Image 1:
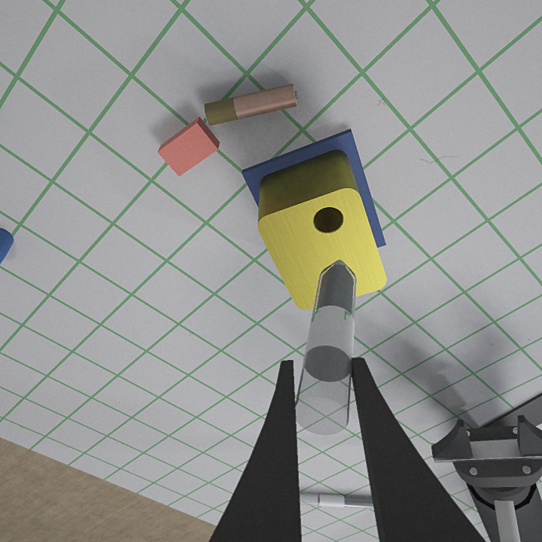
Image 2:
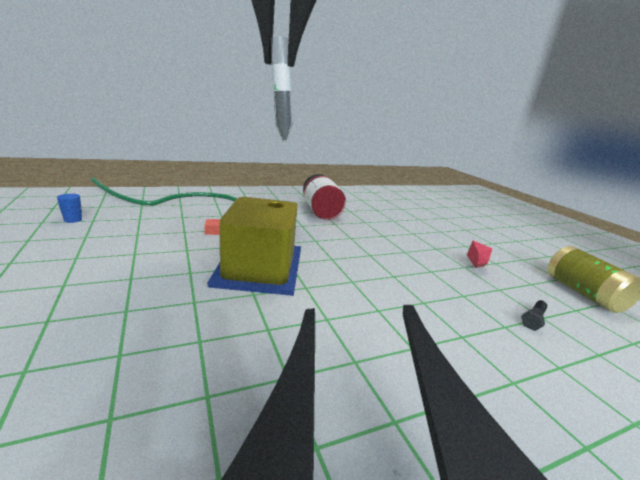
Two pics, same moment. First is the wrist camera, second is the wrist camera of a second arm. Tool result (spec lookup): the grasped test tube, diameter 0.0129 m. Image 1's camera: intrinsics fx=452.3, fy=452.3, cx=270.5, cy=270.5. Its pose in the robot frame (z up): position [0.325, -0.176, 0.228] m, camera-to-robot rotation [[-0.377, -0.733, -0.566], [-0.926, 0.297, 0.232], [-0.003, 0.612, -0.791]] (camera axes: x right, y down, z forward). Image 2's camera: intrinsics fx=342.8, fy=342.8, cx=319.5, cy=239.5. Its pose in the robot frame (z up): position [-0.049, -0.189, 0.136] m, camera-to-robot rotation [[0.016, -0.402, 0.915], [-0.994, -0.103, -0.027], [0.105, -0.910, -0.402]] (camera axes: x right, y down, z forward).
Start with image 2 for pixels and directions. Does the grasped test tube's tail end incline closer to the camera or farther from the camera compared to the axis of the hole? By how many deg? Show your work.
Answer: If it were straight, the grasped test tube would be seen about 82° from end-on
It's seen about 92° from end-on
Its tail end leans 92 - 82 = 10° farther from the camera, so its tip points closer to the camera
So: Farther, 10 deg
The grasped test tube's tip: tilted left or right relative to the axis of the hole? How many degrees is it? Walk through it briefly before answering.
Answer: Tip at (284, 141)
50 mm back along its center line: (281, 70)
If it were straight, that would be at (289, 69)
The difference has a component of 8.1 px left
At about 1.39 px/mm, that's 8.1 / 1.39 = 5.8 mm
Its tail end leans asin(5.8 / 50) = 7° that way, so its tip points right
So: Right, 7 deg
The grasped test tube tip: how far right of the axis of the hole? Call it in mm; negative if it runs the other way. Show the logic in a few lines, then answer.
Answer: Tip at (284, 141), hole at (275, 204)
Gap along the axis ≈ 48.5 mm
Pushed straight in, it lands at (281, 201)
Its miss has a component of 5.1 px right
Scale that way ≈ 1.24 px/mm
Offset = 5.1 / 1.24 = 4.1 mm
So: 4.1
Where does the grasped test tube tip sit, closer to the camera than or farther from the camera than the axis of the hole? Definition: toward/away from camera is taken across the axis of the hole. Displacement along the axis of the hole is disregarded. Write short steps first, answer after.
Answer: Image 2: tip at (284, 141), hole at (275, 204)
Image 1: tip at (339, 263), hole at (328, 220)
Let g be the gap along the axis, d the offset away from image 2's camera, and s the offset to the right in image 2
s ≈ 4.1 mm
In image 2 it looks 49.4 mm out along the axis: 0.95 g + 0.32 d = 49.4
In image 1 it looks 16.1 mm out along the axis: 0.53 g - 0.82 d - 0.22 s = 16.1
Solving: g = 48.4 mm, d = 10.6 mm
So: Farther
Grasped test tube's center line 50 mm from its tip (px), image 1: (328, 356)
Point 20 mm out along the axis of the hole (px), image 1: (332, 244)
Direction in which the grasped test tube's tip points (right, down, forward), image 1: [0.19, -0.52, 0.83]
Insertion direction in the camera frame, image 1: [0.00, -0.61, 0.79]
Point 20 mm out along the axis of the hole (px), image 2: (277, 180)
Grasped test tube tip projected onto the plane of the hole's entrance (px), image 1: (327, 198)
